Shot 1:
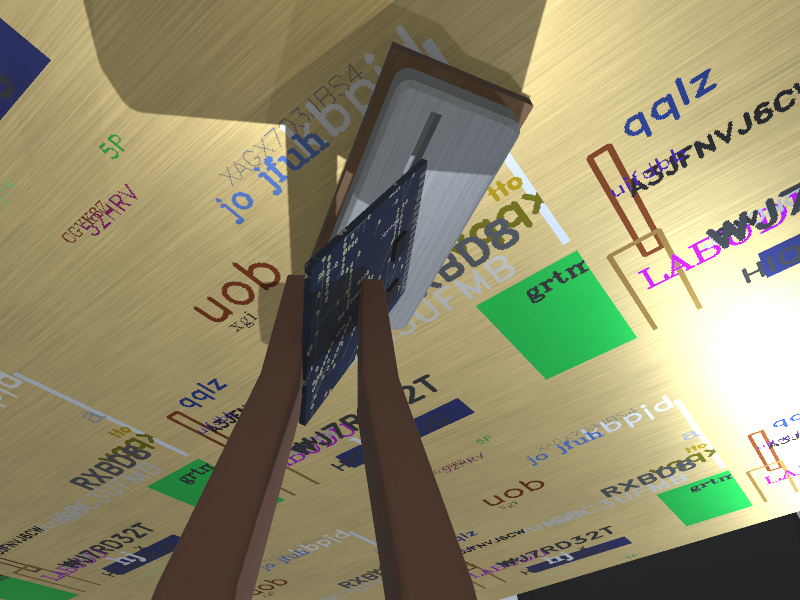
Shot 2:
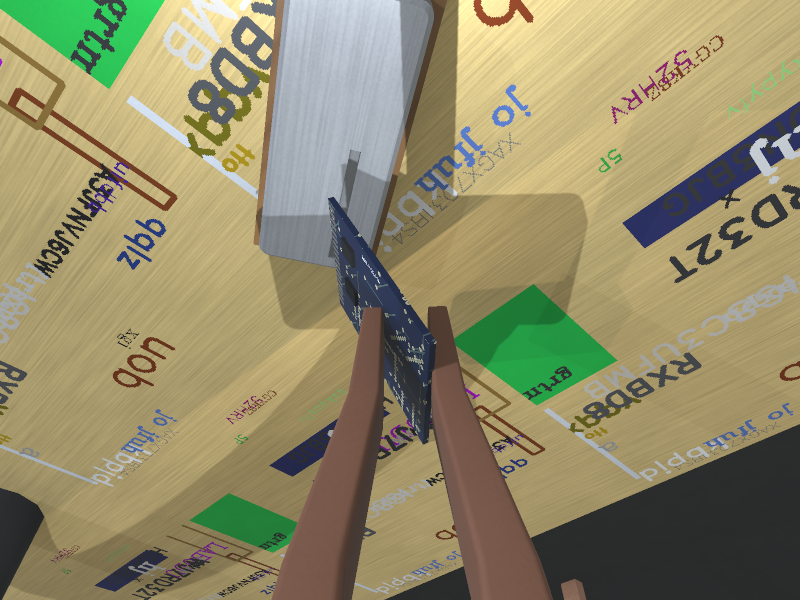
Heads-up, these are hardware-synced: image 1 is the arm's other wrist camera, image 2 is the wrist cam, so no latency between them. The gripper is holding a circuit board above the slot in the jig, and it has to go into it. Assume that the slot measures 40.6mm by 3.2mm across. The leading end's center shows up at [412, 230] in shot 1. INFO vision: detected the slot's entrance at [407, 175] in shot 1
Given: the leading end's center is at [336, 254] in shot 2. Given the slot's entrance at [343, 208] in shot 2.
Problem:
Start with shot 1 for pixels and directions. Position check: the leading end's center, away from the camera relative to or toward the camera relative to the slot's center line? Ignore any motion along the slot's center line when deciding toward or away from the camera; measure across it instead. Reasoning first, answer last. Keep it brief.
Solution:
Shot 1: leading end at [412, 230], slot at [407, 175]
Shot 2: leading end at [336, 254], slot at [343, 208]
Let g be the gap along the axis, d the offset away from shot 1's camera, and s the offset to the right in shot 1
s ≈ -0.3 mm
In shot 1 it looks 13.9 mm out along the axis: 0.51 g + 0.86 d = 13.9
In shot 2 it looks 13.0 mm out along the axis: 0.52 g - 0.77 d + 0.37 s = 13.0
Solving: g = 26.2 mm, d = 0.6 mm
Answer: away

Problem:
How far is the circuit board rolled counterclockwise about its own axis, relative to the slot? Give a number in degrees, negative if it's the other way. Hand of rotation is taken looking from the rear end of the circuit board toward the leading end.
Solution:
16

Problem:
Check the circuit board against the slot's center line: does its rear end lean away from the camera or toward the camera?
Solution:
toward

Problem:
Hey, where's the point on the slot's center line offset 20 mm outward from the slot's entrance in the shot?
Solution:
[412, 214]

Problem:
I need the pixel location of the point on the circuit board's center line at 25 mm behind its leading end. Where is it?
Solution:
[372, 276]

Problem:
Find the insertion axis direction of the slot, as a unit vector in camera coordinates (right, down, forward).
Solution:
[-0.05, -0.68, 0.73]

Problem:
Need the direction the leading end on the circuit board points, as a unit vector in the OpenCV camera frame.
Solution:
[0.38, -0.52, 0.77]

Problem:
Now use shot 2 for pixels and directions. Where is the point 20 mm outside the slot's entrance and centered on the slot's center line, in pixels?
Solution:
[338, 243]

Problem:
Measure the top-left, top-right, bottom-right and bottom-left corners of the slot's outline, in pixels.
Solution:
[350, 149], [361, 151], [337, 258], [327, 257]

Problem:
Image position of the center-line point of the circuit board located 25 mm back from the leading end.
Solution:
[373, 312]

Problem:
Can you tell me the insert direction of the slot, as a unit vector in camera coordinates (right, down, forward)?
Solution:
[-0.01, -0.65, 0.76]

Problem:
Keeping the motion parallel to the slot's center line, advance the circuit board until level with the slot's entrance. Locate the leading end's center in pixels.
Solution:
[343, 206]

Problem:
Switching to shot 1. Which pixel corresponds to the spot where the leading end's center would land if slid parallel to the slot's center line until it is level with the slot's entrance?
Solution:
[406, 177]
